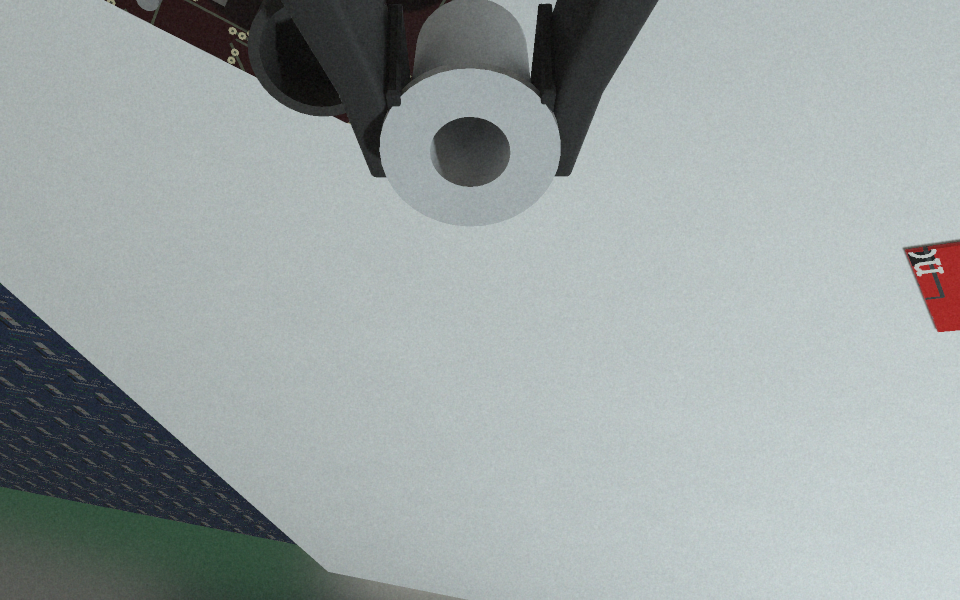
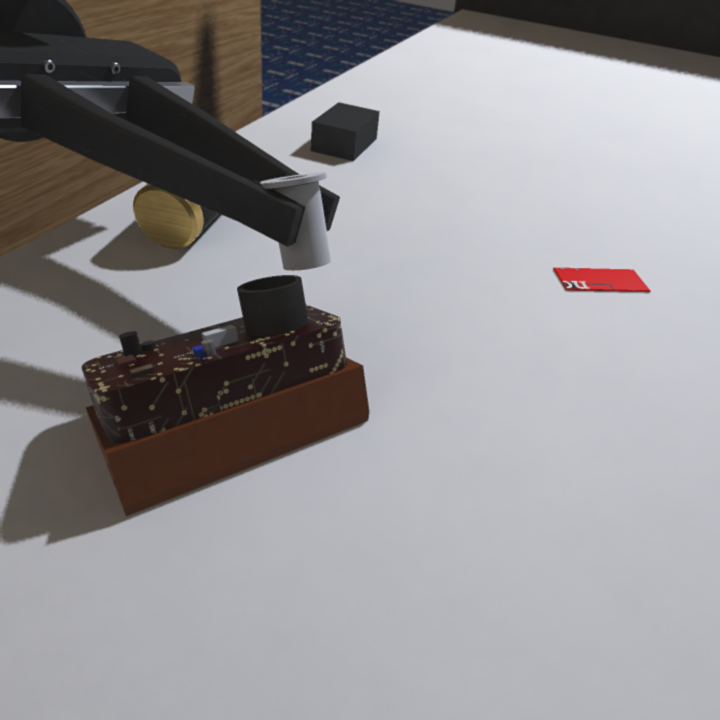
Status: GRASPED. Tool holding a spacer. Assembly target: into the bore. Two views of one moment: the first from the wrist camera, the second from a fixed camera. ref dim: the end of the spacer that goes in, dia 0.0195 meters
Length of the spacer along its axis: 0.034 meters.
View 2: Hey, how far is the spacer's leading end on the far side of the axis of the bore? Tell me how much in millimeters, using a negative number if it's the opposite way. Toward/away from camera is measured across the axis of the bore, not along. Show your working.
View 2: tip at (307,264), bore at (269,283)
View 1: tip at (471,52), bore at (316,56)
Let g be the gap along the axis, d the offset away from view 2's camera, and s the offset to the right in view 2
s ≈ 15.5 mm
In view 2 it looks 4.9 mm out along the axis: 0.98 g + 0.21 d - 0.01 s = 4.9
In view 1 it looks -9.9 mm out along the axis: 0.45 g - 0.76 d + 0.47 s = -9.9
Solving: g = 0.3 mm, d = 22.8 mm
=> 22.8

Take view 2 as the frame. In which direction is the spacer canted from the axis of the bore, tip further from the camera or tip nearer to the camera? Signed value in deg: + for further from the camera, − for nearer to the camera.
0
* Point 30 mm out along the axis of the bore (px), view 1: (288,144)
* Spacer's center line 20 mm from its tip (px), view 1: (470,107)
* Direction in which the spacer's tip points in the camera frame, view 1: [0.00, -0.65, 0.76]
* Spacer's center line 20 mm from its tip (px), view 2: (298,214)
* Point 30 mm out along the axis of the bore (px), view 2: (253,199)
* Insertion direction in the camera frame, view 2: [0.13, 0.93, 0.35]
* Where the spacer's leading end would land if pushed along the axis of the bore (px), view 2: (307,265)
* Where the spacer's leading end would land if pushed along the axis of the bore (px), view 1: (471,51)
